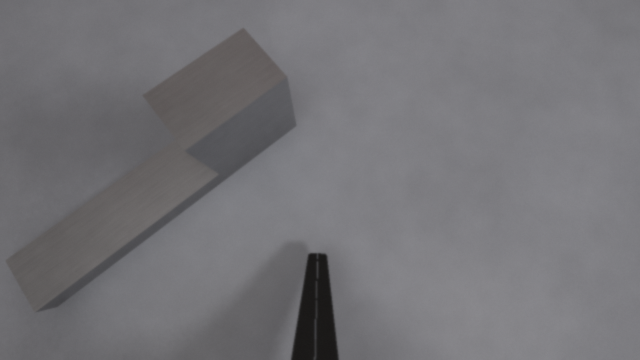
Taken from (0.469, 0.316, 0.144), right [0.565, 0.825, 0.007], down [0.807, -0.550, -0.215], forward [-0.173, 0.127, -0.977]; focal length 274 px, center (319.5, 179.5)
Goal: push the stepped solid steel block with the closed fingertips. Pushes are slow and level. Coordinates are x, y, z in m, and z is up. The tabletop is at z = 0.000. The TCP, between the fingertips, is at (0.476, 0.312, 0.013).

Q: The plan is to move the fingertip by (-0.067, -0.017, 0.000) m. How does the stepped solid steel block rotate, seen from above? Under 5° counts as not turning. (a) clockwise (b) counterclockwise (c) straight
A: c

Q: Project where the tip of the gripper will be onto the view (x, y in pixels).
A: (212, 161)

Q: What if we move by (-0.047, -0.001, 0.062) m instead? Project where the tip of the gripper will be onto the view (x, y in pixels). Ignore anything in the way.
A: (215, 125)

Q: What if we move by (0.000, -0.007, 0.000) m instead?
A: (304, 267)
